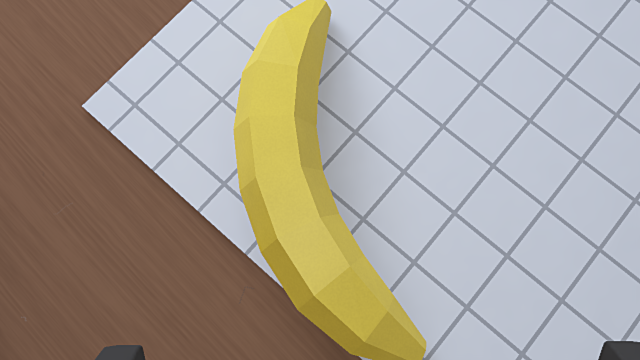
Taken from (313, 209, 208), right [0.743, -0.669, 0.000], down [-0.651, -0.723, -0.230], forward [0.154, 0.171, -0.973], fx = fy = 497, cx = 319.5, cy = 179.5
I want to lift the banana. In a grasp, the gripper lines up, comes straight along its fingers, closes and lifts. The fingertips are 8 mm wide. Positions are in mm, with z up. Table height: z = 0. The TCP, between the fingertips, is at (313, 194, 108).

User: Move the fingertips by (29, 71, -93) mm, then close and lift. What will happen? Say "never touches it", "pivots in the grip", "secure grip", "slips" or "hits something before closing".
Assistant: secure grip

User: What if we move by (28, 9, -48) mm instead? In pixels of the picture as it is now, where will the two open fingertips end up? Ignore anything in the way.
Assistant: (257, 247) and (550, 245)

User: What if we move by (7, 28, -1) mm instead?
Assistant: (90, 223) and (516, 220)
